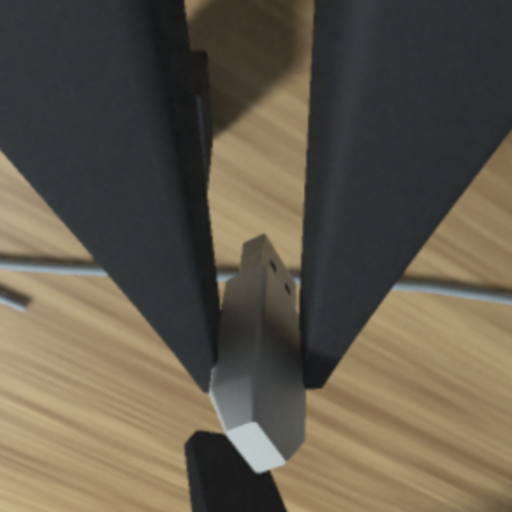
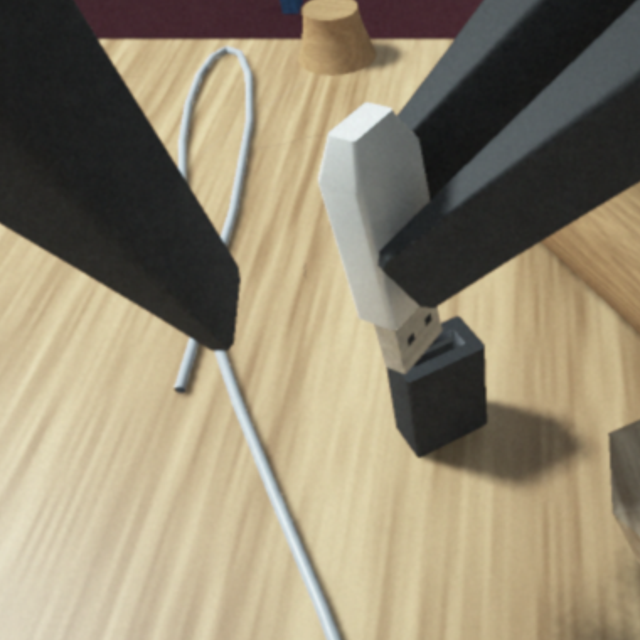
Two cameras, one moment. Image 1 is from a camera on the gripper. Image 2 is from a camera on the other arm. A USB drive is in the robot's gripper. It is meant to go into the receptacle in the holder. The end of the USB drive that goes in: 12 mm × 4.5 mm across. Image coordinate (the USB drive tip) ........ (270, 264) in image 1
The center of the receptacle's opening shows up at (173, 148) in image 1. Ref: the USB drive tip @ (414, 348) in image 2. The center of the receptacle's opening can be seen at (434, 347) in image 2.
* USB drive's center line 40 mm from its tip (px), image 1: (257, 423)
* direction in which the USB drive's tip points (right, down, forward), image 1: [0.07, -0.69, 0.72]
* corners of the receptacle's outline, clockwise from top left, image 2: (402, 352), (453, 329), (465, 343), (414, 367)
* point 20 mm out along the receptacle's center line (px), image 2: (427, 277)
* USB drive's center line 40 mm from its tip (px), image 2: (367, 151)
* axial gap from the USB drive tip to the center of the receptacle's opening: 0.0223 m
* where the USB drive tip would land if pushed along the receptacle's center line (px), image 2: (424, 426)
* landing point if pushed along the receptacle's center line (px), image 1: (268, 207)
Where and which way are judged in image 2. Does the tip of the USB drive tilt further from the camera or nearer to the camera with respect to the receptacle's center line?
nearer
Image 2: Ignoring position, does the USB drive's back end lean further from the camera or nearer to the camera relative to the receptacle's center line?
further
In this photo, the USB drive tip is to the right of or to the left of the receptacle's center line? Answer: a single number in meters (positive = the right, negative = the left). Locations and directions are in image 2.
-0.0038
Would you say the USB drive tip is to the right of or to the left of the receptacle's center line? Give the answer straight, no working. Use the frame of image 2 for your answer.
left
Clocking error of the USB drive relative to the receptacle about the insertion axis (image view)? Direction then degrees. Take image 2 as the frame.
CCW 27 deg
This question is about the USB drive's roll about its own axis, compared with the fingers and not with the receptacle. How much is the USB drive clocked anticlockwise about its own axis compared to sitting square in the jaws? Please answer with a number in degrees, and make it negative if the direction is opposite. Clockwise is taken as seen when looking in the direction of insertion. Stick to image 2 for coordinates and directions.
27
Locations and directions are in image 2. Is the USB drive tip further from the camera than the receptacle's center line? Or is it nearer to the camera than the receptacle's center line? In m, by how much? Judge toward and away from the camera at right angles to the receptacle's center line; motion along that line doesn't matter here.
nearer, 0.0211 m
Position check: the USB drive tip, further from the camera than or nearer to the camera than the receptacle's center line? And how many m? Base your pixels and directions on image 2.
nearer, 0.0211 m
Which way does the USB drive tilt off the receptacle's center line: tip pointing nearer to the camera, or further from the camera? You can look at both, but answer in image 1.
nearer
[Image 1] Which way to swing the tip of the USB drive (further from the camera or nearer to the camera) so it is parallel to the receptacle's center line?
further
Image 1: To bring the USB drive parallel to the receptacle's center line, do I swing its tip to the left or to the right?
left
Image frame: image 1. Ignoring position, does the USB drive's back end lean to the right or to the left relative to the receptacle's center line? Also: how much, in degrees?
left, 3 degrees
